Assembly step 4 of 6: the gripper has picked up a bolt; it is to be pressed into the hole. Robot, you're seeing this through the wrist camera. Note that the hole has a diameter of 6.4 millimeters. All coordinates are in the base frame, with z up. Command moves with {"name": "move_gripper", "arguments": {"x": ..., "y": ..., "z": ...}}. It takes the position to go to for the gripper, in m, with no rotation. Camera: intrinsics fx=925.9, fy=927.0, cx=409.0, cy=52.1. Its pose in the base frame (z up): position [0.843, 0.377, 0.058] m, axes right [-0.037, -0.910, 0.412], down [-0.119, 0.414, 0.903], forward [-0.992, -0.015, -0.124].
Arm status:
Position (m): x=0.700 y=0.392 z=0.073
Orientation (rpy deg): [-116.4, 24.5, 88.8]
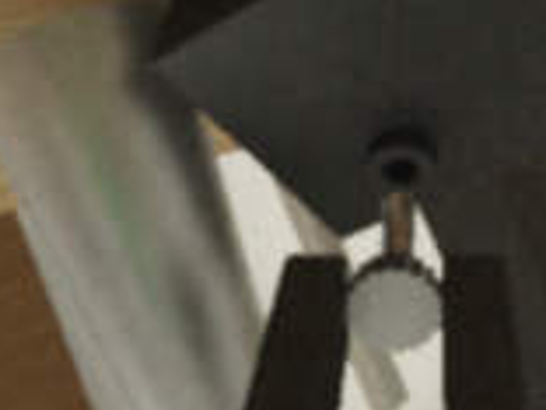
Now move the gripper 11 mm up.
{"name": "move_gripper", "arguments": {"x": 0.700, "y": 0.392, "z": 0.084}}
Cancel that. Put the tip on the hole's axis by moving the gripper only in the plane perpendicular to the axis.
{"name": "move_gripper", "arguments": {"x": 0.700, "y": 0.392, "z": 0.073}}
